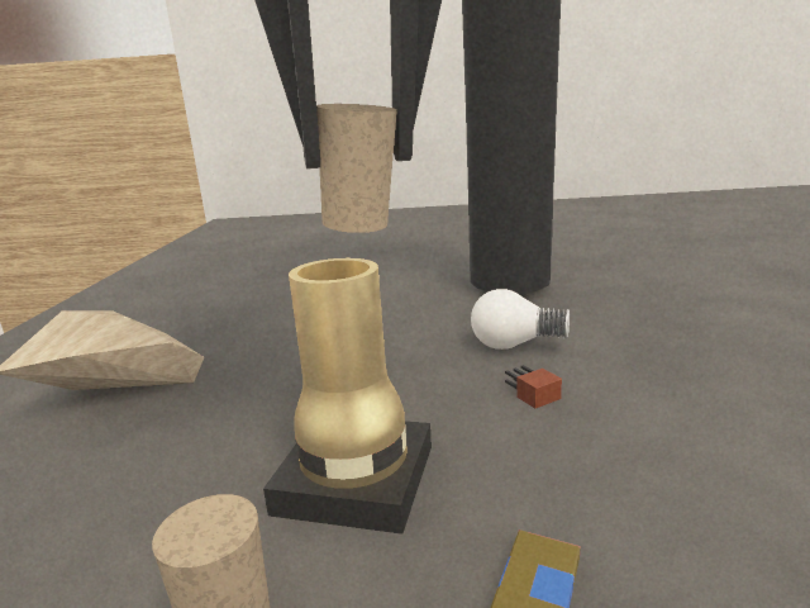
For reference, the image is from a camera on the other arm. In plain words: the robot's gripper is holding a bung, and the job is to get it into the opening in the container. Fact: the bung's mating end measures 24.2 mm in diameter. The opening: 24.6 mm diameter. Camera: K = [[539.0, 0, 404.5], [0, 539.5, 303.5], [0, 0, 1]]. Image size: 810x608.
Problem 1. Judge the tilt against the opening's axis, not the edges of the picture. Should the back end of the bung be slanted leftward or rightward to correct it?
It should be slanted leftward.

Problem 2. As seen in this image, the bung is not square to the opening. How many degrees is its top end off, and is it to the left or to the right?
6 degrees, to the right

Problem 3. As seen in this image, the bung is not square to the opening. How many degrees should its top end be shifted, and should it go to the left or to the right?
6 degrees, to the left

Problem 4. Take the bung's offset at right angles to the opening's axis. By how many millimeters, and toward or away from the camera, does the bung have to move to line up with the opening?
8.6 mm toward the camera.

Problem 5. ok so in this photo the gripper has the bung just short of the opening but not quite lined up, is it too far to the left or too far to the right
too far to the right

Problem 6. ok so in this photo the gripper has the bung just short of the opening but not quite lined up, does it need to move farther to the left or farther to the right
farther to the left

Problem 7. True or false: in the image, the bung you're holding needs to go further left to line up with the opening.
True

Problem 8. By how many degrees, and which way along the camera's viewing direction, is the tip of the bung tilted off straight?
6° away from the camera

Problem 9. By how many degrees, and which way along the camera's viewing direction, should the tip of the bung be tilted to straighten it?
6° toward the camera

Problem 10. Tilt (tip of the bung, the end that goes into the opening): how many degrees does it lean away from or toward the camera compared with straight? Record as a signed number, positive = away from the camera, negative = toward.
6°
